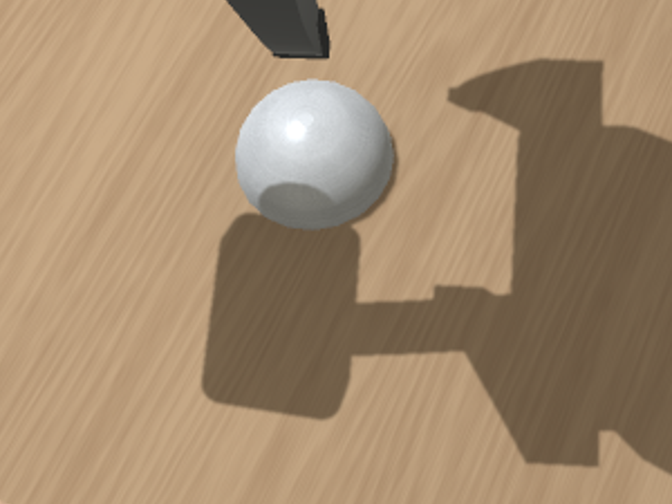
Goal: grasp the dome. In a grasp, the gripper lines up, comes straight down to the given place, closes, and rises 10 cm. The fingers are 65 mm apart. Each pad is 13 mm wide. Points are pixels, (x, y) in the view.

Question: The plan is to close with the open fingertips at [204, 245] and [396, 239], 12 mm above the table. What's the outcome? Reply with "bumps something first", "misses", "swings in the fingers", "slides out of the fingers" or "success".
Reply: misses
